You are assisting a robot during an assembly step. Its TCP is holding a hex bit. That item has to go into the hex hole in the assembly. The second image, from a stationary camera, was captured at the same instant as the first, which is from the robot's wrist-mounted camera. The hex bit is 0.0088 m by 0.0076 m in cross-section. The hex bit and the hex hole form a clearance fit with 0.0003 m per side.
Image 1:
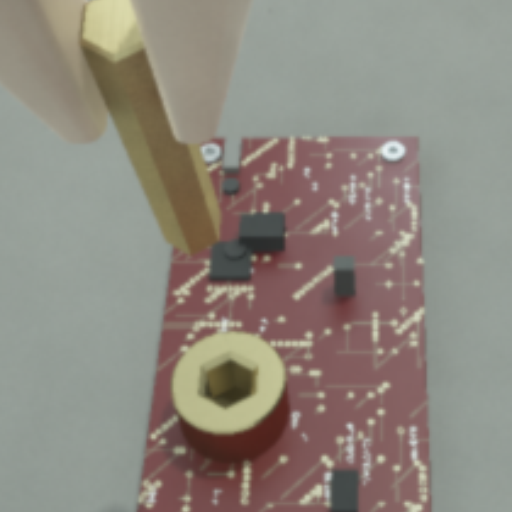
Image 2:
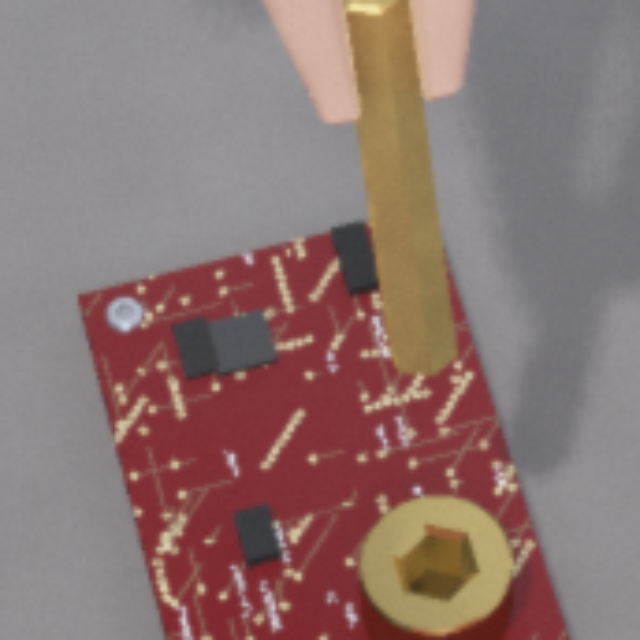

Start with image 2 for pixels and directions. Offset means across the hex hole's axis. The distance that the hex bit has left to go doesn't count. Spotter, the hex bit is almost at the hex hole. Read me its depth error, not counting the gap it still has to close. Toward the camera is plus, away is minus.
-3.0 mm
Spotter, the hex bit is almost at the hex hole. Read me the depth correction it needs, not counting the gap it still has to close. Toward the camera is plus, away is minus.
+3.0 mm
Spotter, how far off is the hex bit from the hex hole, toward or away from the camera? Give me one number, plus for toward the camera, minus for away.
-3.0 mm
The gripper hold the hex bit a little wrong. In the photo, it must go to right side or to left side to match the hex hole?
Right side
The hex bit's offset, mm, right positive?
-0.8 mm
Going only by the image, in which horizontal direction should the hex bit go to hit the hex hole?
Rightward
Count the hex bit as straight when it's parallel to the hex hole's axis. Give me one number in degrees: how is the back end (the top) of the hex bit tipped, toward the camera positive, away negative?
-16.0°
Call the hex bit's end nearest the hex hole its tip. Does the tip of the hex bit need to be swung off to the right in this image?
No.
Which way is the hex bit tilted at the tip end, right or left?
Right
